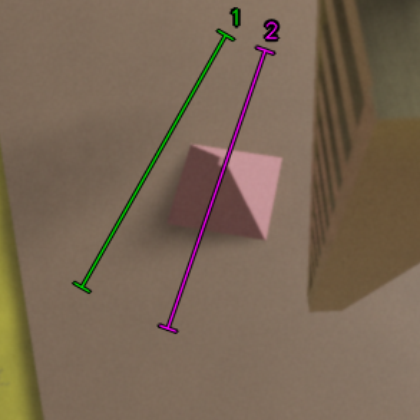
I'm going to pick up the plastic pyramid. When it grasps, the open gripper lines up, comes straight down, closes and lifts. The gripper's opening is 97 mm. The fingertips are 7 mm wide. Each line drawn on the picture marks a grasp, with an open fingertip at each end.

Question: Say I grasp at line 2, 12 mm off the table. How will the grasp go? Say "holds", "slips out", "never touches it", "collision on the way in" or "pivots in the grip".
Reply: slips out
